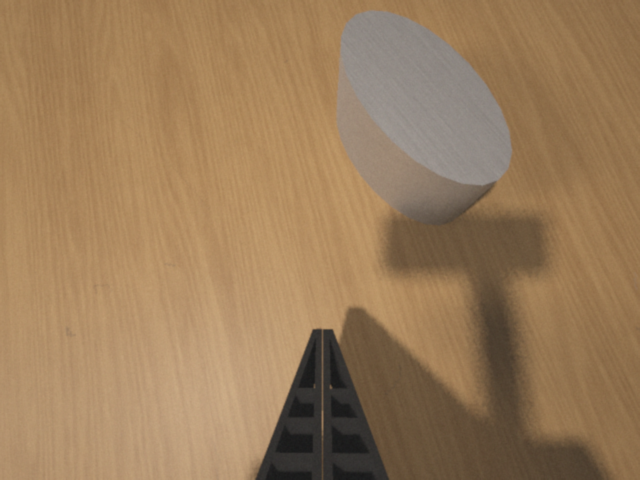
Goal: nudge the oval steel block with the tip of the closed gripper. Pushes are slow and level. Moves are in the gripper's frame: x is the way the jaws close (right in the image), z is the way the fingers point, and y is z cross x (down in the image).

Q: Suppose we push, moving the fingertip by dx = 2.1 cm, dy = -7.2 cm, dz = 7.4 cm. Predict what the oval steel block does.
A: It slides, and turns clockwise by about 30° (seen from above).

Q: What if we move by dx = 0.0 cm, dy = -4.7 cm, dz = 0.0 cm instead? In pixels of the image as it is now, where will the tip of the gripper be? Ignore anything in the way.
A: [323, 209]

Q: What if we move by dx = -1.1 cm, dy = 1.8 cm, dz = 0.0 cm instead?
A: [290, 388]
